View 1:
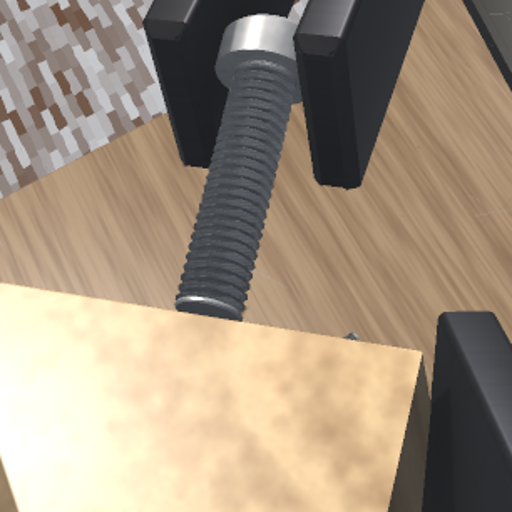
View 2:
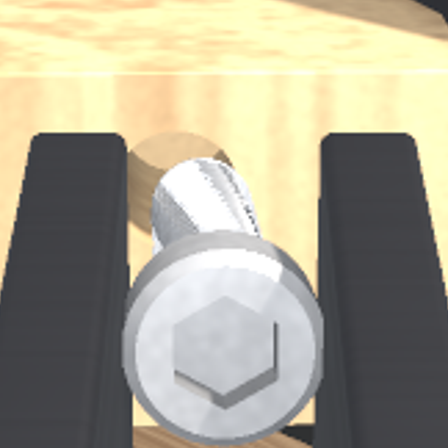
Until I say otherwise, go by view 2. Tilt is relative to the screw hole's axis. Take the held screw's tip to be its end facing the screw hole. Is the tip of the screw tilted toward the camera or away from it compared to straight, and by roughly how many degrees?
Away from the camera, 4.0°
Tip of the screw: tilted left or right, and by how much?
Left by 1.6°
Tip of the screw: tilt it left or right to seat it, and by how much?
Right by 1.6°
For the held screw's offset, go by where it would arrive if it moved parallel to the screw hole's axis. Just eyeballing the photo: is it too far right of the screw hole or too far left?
It's too far right.
